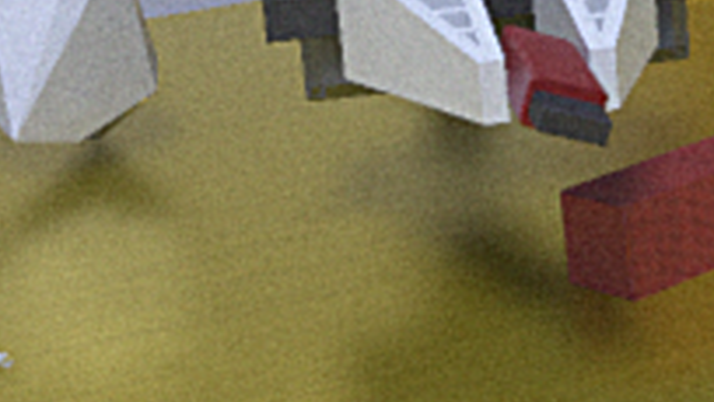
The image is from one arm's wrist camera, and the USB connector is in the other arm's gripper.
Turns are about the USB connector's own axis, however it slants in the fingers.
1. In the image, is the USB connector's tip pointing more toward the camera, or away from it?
Toward
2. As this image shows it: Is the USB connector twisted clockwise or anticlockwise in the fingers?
Clockwise
